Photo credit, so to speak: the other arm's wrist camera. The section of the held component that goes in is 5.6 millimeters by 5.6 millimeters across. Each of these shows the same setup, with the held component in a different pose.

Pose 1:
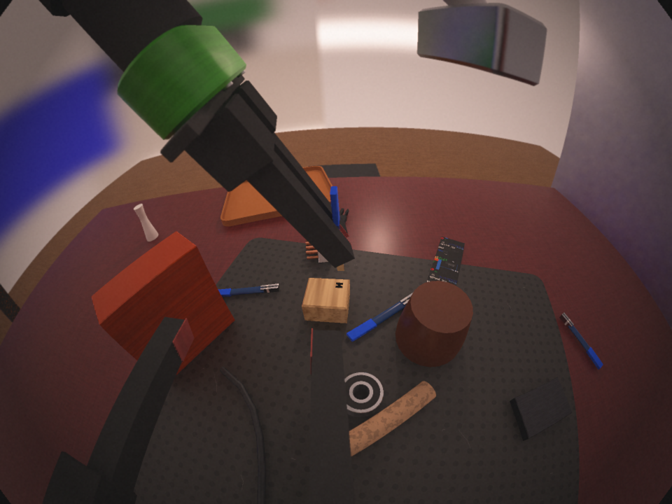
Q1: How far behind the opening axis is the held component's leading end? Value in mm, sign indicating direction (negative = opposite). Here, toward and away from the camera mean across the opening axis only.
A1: -2.3
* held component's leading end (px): (341, 268)
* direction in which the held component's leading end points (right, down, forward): [0.08, 0.64, 0.76]

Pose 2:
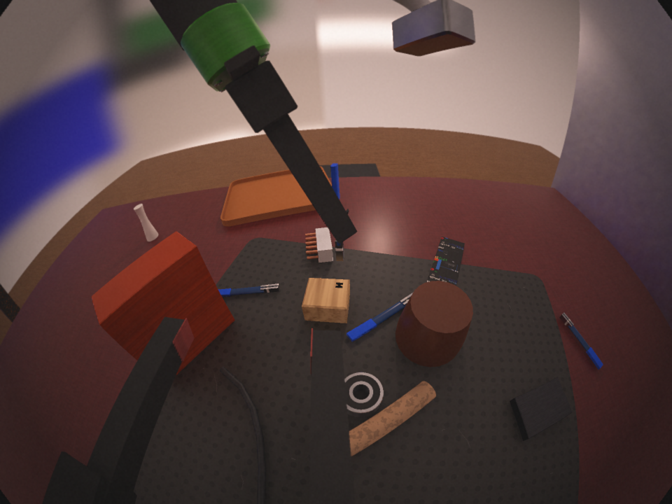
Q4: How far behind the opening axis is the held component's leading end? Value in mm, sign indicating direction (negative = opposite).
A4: 2.4
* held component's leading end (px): (340, 259)
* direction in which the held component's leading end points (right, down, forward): [0.06, 0.84, 0.54]

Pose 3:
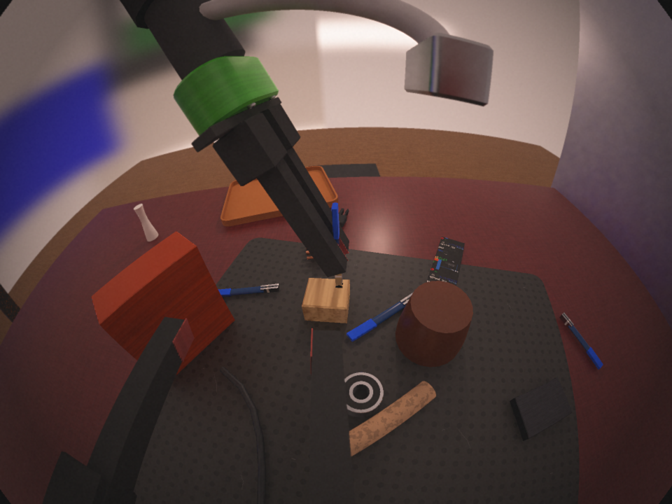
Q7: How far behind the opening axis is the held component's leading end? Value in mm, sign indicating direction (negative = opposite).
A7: 0.0
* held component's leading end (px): (339, 283)
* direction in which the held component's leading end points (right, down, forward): [0.05, 0.76, 0.65]

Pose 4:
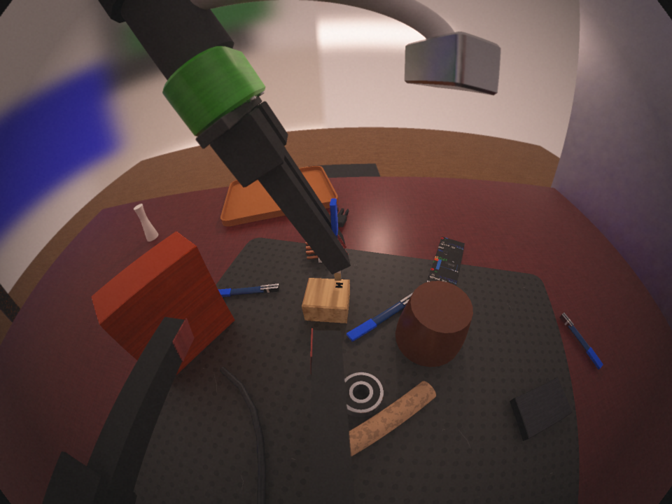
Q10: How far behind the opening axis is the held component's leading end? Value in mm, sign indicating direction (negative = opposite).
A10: 1.6
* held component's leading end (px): (338, 278)
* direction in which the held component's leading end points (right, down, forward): [0.05, 0.73, 0.68]

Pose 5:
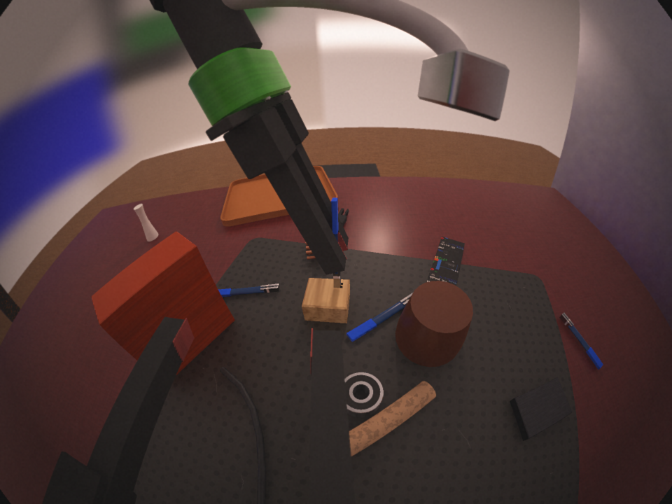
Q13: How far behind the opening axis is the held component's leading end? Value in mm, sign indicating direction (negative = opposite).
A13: -3.5
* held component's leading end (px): (337, 286)
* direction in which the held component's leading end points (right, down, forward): [0.03, 0.87, 0.49]

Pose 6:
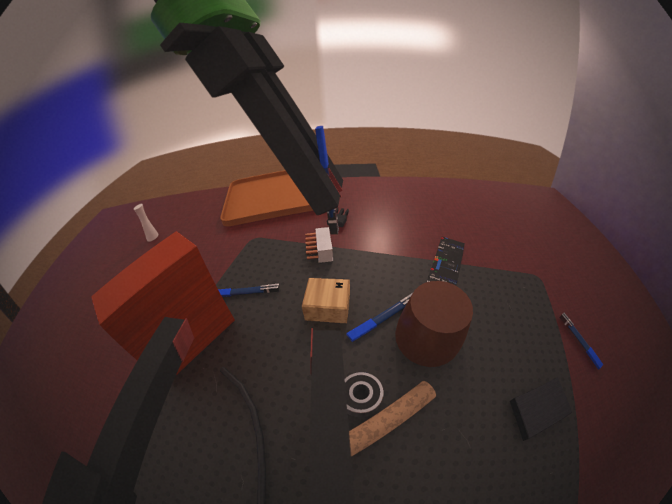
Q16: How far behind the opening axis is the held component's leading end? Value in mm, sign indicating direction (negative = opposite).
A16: 0.2
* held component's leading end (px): (334, 232)
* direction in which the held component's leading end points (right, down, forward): [0.12, 0.77, 0.62]

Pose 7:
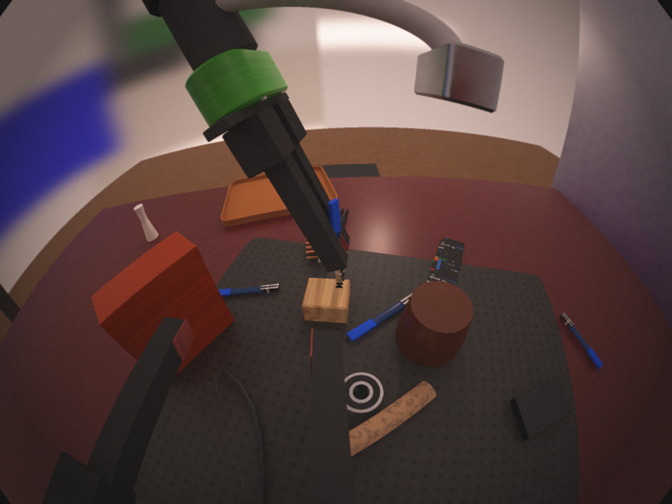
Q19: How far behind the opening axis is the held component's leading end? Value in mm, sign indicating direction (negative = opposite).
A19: 2.0
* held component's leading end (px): (340, 280)
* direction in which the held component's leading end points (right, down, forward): [0.08, 0.79, 0.61]
